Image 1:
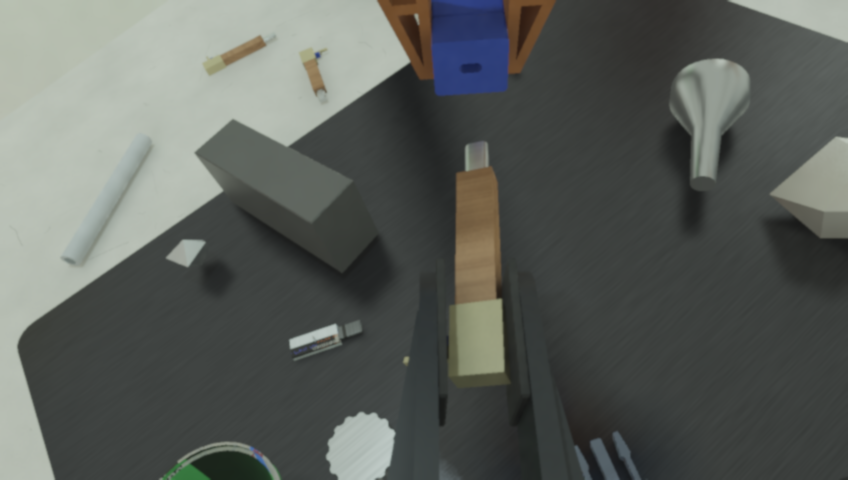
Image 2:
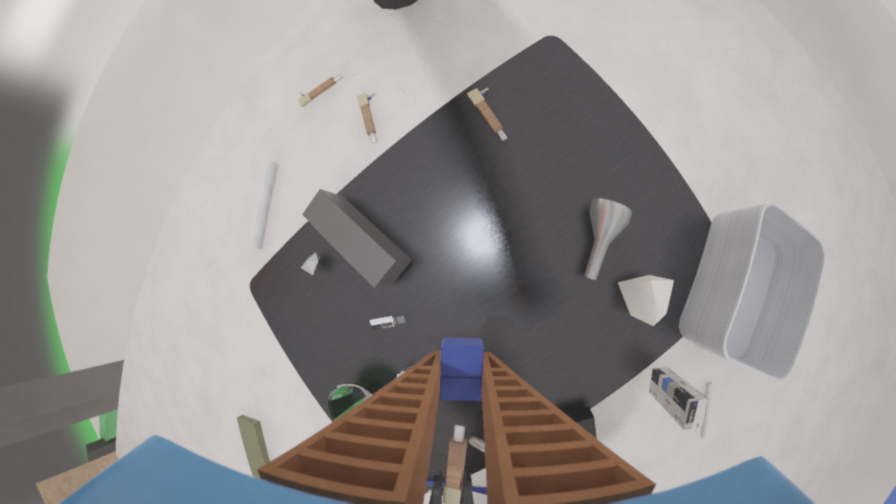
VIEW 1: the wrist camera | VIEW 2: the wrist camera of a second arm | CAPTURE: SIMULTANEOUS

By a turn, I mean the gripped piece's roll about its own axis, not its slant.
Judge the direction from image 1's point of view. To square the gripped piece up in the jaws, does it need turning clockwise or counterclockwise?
clockwise

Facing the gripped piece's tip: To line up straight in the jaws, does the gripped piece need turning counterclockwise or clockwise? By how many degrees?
19 deg counterclockwise

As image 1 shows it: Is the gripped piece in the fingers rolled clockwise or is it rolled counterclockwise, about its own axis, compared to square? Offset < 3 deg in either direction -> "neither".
counterclockwise

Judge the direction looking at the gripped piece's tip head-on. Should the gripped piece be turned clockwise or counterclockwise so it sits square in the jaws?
counterclockwise
